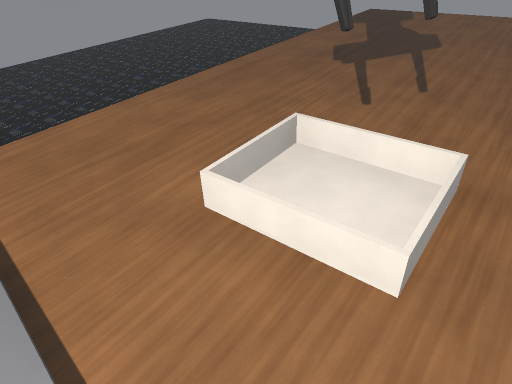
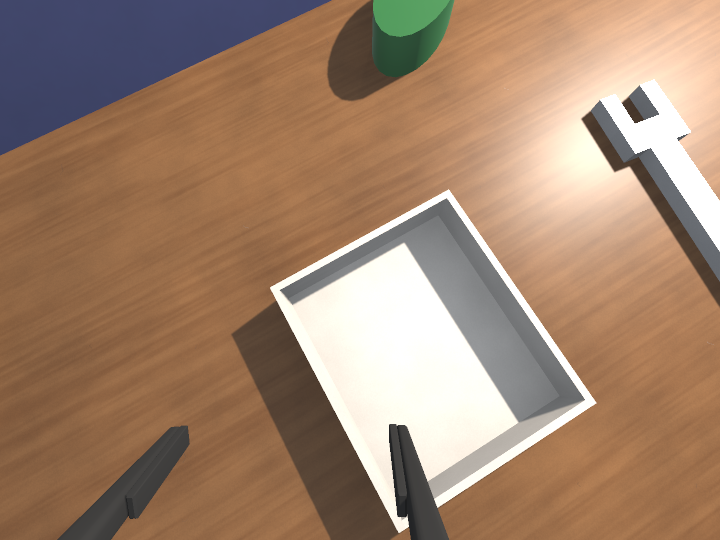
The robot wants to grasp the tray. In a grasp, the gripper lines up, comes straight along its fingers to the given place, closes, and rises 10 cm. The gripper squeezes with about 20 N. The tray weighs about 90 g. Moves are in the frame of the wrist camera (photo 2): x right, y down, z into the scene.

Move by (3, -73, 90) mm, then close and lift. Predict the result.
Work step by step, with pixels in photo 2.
Open fingertips: (267, 234) and (381, 232)
Their height above the table: 34 mm
Way in: clear.
Between the pads: nothing. They close 4 mm short of it.
Answer: The fingers miss it, and close on air.
